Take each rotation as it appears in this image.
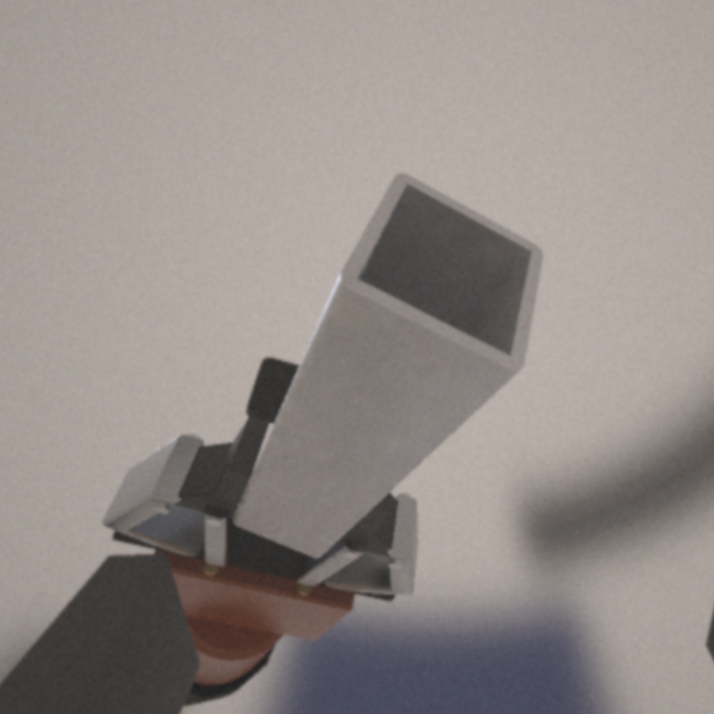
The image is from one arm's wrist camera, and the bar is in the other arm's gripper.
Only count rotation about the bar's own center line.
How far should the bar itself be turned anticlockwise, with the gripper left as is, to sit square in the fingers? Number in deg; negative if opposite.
+8
